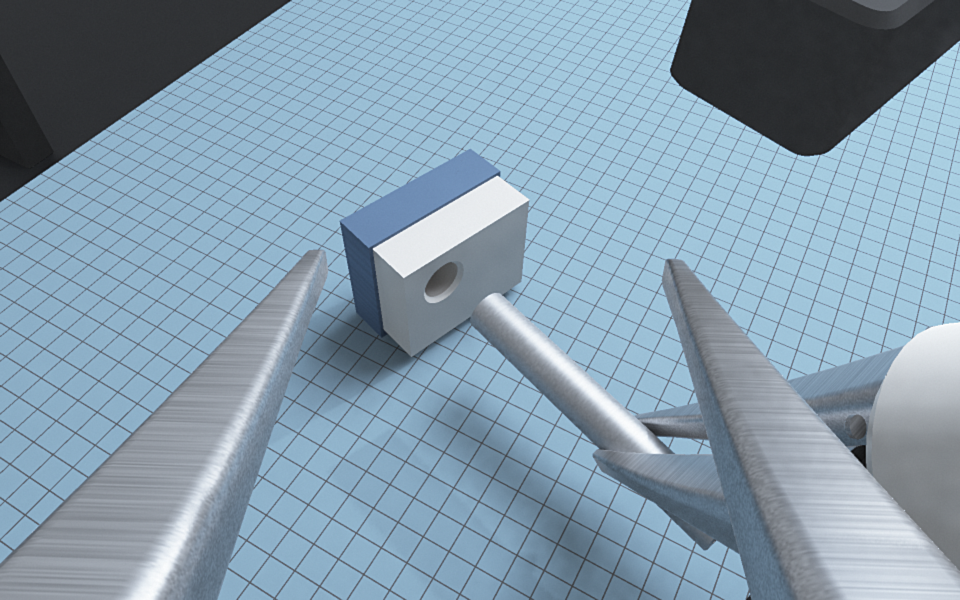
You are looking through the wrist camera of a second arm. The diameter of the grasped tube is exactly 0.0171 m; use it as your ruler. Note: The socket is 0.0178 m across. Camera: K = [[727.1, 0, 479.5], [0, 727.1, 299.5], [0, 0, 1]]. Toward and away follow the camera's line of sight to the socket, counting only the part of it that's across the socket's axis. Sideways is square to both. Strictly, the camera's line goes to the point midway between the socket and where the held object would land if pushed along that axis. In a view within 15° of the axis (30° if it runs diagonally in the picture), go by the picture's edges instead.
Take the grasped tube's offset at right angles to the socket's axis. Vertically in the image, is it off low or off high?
High
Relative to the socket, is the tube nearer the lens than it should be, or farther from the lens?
Nearer
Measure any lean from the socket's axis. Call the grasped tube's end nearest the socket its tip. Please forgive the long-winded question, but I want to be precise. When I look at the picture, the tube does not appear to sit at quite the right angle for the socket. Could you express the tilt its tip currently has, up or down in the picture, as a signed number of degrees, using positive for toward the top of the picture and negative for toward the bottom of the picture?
+2°
